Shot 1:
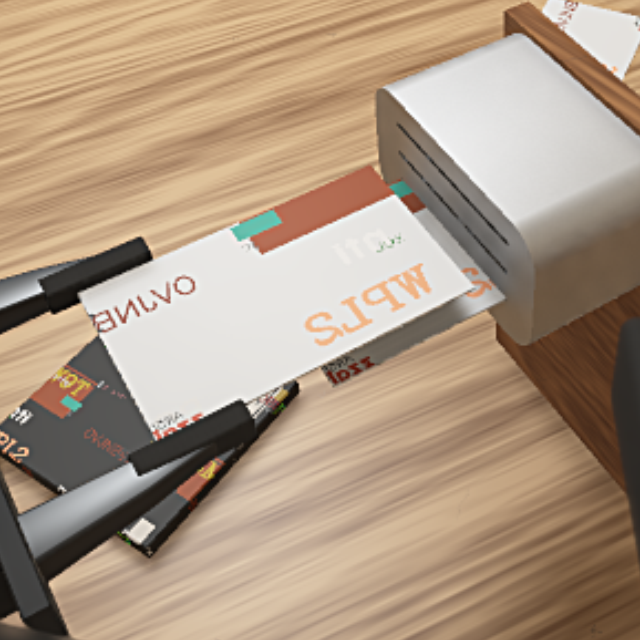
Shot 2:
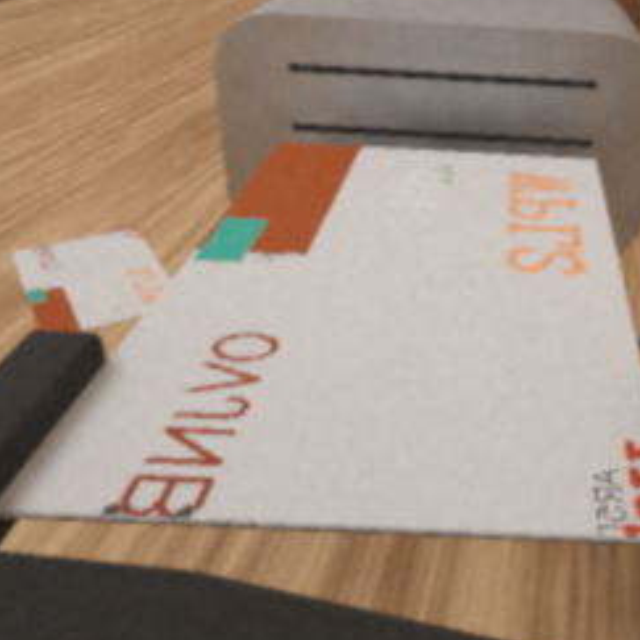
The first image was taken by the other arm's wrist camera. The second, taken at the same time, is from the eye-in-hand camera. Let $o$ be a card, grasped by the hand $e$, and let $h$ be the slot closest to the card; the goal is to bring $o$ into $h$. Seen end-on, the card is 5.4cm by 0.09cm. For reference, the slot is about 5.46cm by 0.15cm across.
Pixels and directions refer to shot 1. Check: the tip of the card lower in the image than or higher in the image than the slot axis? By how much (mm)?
0.0 mm
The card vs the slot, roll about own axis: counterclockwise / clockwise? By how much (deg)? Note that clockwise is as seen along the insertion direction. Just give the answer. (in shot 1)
0 degrees
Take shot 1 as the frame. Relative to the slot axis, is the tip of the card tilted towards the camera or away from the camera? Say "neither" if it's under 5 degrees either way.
neither
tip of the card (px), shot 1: (420, 223)
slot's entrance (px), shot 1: (450, 209)
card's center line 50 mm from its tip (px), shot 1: (251, 303)
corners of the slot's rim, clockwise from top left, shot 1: (400, 152), (505, 269), (505, 272), (400, 155)
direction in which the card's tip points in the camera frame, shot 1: [0.84, -0.38, 0.39]
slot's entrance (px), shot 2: (442, 135)
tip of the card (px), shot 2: (438, 153)
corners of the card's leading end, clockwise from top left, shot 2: (288, 142), (587, 158), (586, 163), (288, 147)
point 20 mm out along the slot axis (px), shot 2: (432, 174)
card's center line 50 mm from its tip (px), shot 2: (399, 299)
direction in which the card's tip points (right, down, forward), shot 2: [0.00, -0.45, 0.89]
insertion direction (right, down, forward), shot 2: [0.00, -0.44, 0.90]
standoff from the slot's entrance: 9.7 mm
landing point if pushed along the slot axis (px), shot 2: (443, 135)
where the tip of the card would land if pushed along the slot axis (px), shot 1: (450, 209)
